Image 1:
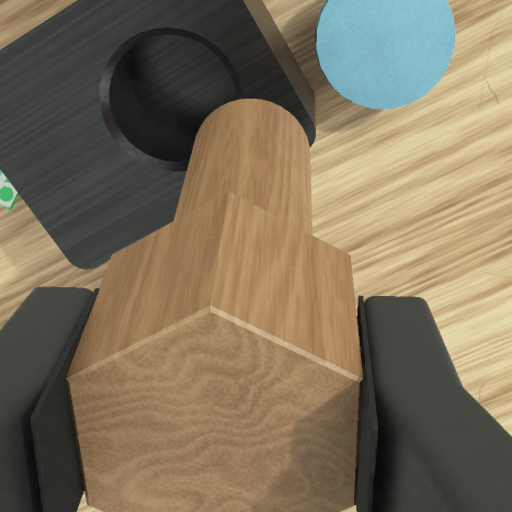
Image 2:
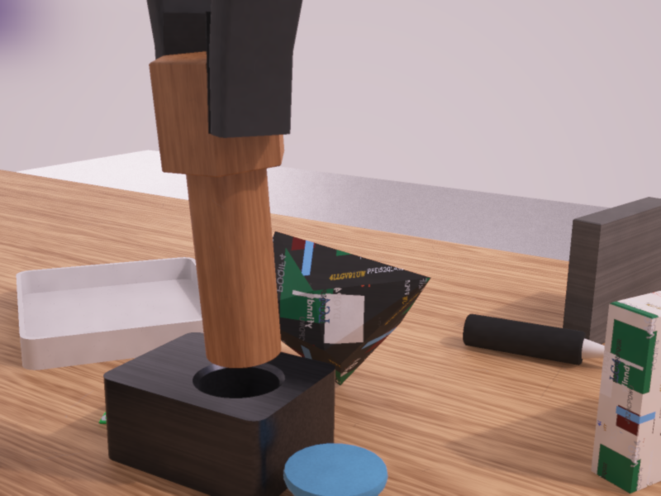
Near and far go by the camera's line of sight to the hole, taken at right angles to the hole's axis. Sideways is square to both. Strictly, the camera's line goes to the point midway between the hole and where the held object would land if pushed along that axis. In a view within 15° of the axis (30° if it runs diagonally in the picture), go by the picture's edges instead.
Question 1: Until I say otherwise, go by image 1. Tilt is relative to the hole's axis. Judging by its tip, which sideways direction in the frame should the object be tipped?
Right

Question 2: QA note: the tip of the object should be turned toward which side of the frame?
Right

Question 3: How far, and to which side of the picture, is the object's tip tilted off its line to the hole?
3° to the left

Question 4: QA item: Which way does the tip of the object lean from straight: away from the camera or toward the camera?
The tip leans 4° toward the camera.

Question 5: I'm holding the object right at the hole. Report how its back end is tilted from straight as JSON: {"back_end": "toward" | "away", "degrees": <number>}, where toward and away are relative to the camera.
{"back_end": "away", "degrees": 4}

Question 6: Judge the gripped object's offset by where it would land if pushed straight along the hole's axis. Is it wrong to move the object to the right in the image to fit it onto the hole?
Yes

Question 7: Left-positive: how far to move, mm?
22.2 mm

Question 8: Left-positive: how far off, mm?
-22.2 mm
